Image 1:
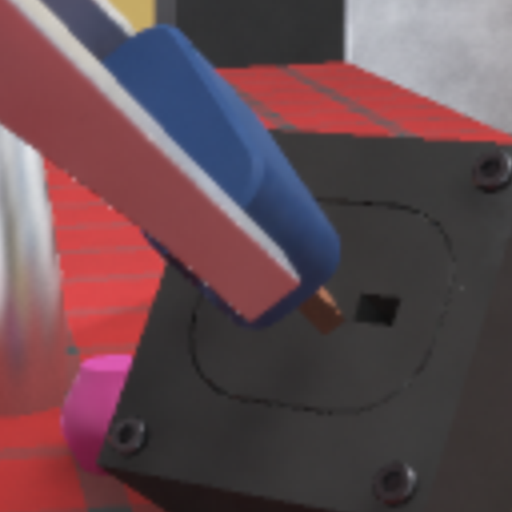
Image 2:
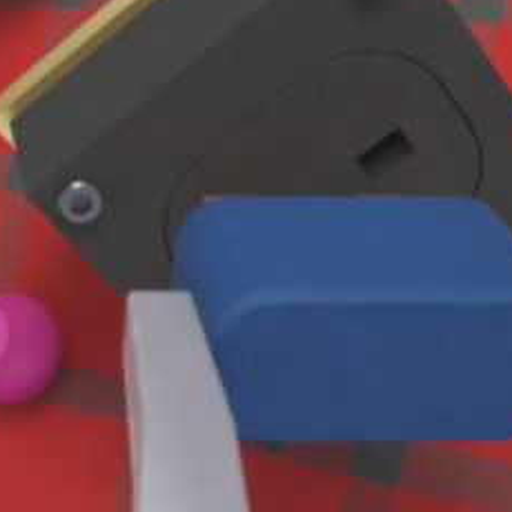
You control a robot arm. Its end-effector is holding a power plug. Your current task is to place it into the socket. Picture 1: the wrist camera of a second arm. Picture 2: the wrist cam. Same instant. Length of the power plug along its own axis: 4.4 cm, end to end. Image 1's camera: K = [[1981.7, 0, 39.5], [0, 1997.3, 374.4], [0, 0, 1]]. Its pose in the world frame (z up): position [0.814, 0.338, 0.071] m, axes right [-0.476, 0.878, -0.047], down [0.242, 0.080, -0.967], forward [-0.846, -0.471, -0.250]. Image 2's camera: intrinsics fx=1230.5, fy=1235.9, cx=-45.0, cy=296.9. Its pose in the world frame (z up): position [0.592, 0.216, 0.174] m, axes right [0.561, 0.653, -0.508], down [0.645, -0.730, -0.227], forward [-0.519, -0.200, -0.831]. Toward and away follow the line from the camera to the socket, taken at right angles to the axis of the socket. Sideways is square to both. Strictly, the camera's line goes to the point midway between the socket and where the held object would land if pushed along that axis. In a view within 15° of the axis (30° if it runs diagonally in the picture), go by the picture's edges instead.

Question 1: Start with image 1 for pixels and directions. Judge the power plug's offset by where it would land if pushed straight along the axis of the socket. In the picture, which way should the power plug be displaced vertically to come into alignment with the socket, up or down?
Down

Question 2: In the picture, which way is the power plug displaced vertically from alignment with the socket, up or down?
Up

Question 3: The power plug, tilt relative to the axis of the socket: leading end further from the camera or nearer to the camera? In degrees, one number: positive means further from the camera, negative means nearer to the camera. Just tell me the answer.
-3

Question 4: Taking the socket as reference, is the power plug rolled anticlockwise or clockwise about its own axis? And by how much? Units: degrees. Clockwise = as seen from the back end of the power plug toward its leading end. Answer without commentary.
41° clockwise

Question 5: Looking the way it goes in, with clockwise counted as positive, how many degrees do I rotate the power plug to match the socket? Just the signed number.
-41

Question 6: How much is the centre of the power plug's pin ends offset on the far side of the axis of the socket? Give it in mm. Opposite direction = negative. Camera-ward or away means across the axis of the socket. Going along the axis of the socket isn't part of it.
4.3

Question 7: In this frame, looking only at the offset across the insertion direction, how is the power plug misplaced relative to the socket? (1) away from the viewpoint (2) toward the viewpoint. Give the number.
1
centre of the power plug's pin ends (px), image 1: (299, 270)
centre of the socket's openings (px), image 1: (317, 302)
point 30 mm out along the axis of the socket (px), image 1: (229, 218)
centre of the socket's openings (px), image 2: (322, 201)
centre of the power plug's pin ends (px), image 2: (298, 207)
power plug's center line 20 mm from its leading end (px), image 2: (336, 273)
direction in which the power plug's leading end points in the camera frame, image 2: [0.00, -0.49, 0.87]
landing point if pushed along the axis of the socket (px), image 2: (292, 196)
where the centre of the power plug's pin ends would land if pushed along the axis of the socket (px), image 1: (308, 279)

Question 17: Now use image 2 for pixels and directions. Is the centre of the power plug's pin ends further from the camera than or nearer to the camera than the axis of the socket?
nearer

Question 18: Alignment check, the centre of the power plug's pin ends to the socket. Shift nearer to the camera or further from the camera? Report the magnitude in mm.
3.5 mm further

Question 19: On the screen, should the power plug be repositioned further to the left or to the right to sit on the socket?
It should be repositioned further to the right.

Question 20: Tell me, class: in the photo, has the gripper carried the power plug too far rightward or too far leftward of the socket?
It has carried it too far leftward.
